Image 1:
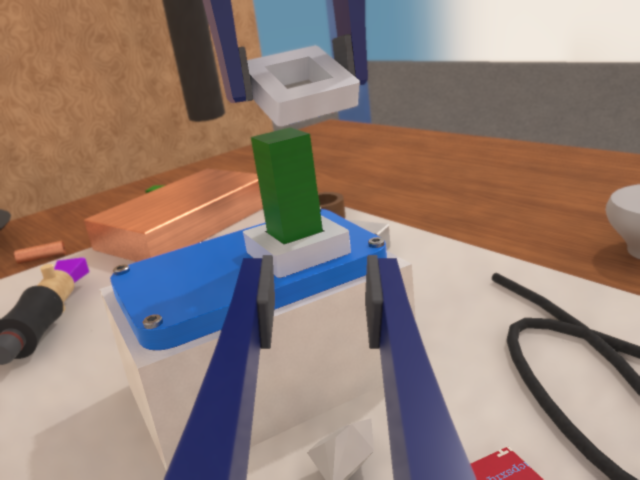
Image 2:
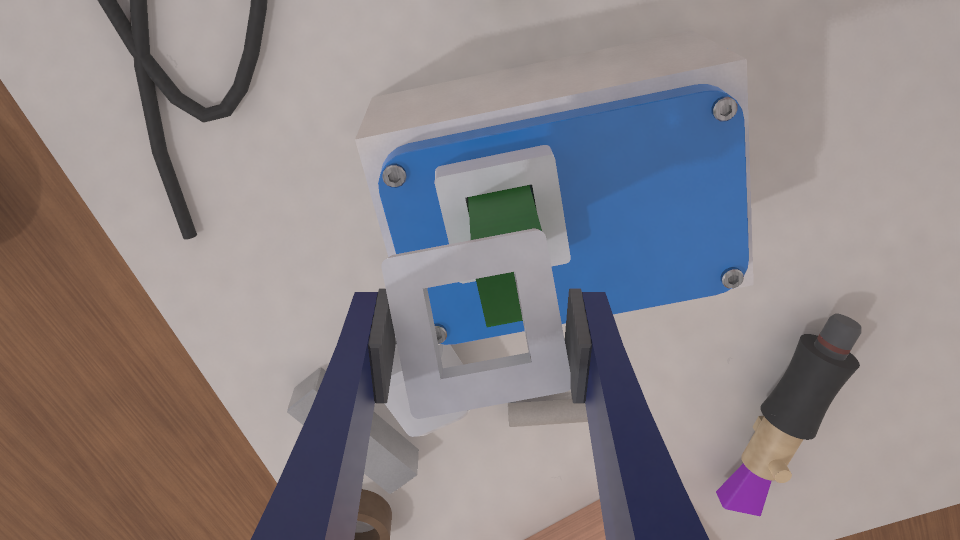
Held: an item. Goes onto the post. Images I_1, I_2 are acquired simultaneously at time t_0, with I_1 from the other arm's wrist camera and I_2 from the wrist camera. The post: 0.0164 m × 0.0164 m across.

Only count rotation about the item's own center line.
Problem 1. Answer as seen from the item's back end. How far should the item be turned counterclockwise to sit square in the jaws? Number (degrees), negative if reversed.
-11

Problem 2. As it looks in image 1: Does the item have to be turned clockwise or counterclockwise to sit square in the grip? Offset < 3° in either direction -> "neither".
clockwise

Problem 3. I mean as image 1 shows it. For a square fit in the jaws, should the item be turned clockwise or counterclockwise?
clockwise

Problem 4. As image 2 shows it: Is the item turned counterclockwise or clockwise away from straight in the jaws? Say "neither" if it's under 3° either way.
counterclockwise
